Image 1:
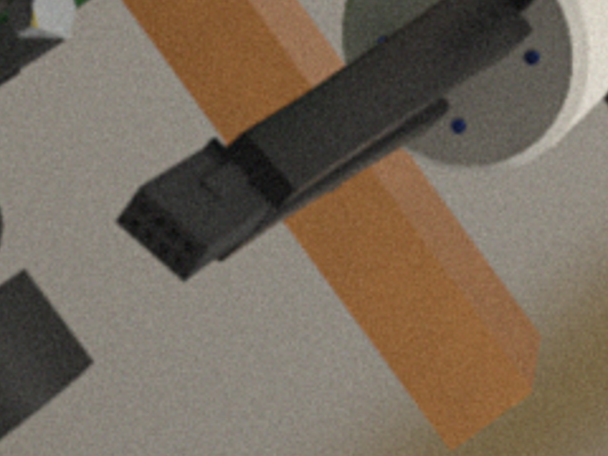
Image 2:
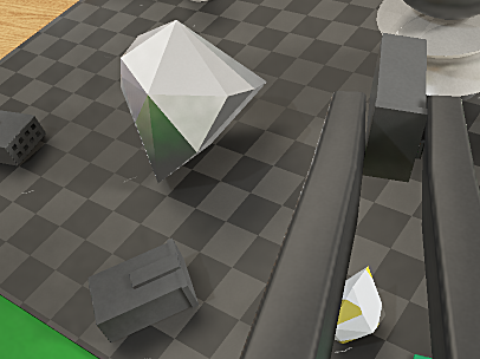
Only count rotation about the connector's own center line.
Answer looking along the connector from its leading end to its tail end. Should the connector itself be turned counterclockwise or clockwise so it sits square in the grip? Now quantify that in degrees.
8.2 degrees clockwise
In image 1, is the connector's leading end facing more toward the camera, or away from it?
Toward
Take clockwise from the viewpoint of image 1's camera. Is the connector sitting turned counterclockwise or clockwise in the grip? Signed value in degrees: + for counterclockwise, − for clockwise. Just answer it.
8.2
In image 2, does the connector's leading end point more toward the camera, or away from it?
Away
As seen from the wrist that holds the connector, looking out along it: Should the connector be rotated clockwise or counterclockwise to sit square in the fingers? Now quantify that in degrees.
8.2 degrees counterclockwise
